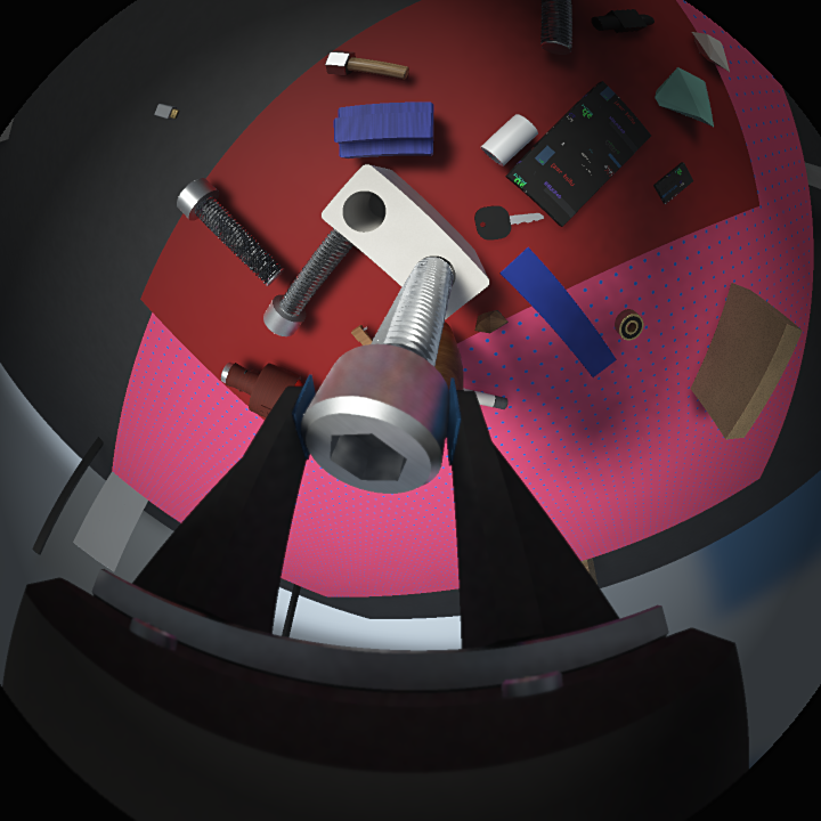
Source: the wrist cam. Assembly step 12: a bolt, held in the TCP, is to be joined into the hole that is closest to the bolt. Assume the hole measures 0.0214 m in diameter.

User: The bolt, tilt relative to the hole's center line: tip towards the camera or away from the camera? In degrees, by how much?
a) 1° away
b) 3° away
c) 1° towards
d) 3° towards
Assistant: d
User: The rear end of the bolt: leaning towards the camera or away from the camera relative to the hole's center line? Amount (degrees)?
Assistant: Away, 3°
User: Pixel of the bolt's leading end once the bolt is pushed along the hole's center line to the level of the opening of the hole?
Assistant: (433, 271)
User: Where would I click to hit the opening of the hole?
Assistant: (434, 275)
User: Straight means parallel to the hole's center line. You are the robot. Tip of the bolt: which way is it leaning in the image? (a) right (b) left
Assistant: a
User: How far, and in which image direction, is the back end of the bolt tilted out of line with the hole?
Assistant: 6° to the left
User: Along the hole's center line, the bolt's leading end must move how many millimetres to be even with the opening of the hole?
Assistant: 7.0 mm
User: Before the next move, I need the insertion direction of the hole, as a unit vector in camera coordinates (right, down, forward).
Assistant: [0.08, -0.67, 0.73]
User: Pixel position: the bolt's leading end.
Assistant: (433, 275)
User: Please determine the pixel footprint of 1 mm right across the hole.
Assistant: 2.0
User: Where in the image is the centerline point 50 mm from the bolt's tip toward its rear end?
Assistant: (415, 322)
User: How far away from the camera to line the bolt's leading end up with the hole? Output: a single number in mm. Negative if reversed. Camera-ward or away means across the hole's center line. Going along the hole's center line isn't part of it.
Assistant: 2.4
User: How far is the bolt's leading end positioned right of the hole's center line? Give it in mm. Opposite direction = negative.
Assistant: -0.7
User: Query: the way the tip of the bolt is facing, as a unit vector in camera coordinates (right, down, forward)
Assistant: [0.18, -0.69, 0.70]
